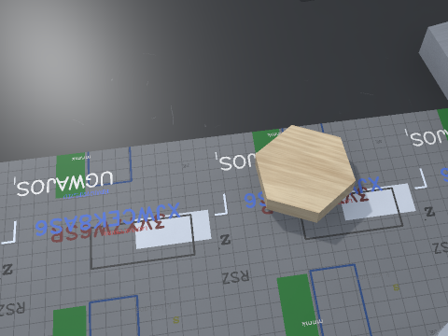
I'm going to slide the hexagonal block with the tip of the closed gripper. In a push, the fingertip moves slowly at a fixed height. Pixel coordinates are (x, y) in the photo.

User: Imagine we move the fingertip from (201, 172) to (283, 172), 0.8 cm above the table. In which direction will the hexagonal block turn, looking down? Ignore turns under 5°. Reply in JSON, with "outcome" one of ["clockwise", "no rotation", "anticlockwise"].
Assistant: {"outcome": "no rotation"}
